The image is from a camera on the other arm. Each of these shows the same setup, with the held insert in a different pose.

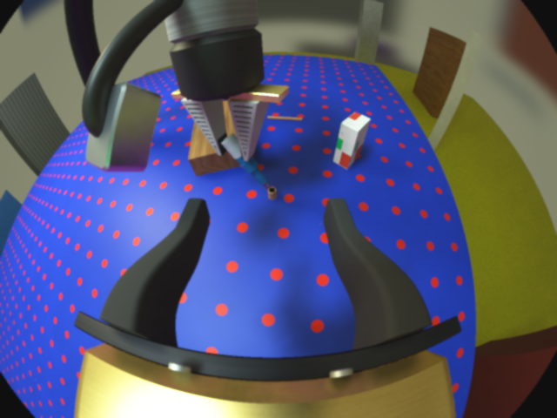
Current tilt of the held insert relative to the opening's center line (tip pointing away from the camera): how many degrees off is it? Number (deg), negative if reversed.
-17
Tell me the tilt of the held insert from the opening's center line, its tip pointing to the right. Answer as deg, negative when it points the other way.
28

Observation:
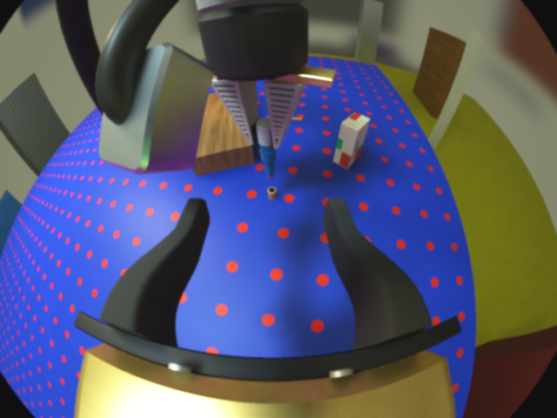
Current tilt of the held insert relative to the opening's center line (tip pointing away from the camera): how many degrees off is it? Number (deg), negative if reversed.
0
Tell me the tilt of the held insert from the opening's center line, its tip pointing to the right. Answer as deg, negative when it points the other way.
0

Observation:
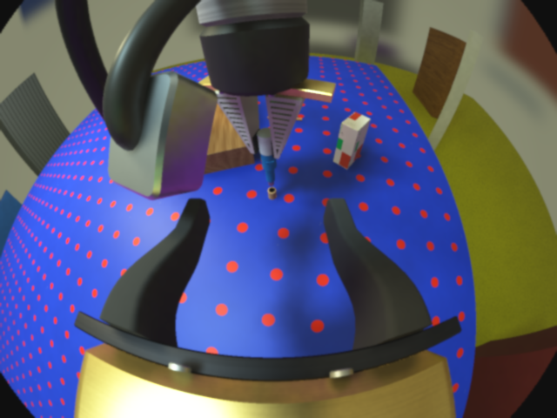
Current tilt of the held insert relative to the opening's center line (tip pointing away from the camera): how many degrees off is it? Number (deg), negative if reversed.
0
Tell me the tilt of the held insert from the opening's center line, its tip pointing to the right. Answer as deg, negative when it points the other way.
0

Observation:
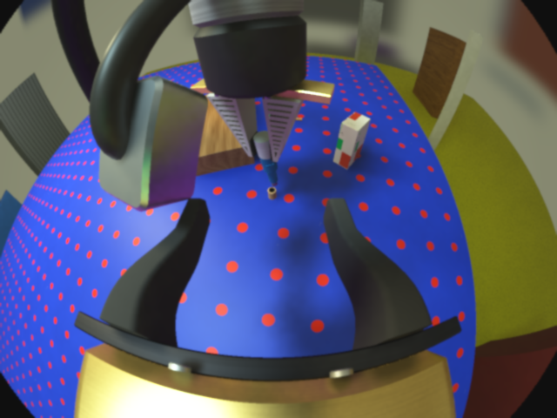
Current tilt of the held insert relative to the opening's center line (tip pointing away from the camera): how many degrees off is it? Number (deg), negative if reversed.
4
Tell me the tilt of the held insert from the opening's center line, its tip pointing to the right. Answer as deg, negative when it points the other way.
6

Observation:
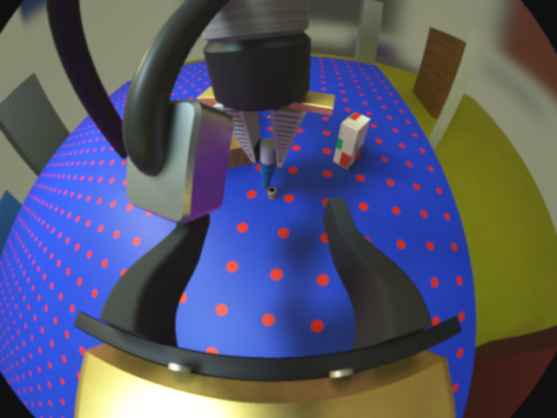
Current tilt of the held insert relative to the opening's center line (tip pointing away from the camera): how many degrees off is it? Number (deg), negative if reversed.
5
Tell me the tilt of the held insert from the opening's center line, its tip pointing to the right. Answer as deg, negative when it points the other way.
-7

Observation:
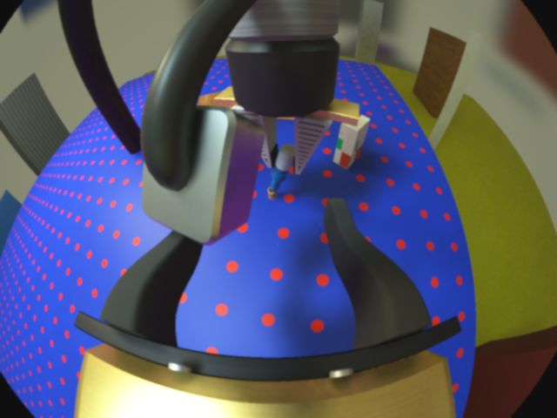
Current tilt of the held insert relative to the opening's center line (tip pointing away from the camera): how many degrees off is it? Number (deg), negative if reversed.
9
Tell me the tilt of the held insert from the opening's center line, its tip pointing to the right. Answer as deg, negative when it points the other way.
-13

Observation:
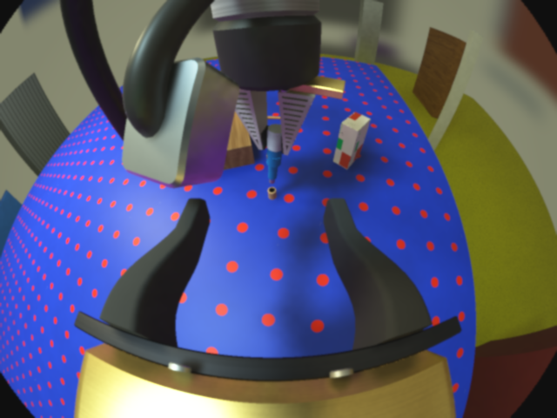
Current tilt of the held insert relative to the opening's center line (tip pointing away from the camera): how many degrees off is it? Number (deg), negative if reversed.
-1
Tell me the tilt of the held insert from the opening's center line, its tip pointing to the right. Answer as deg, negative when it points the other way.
-7

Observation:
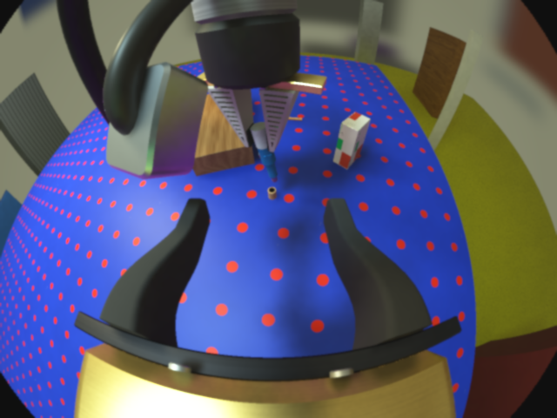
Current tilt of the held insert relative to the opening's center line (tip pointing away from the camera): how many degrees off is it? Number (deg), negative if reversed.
-5
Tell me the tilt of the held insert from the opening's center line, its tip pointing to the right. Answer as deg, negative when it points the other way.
8
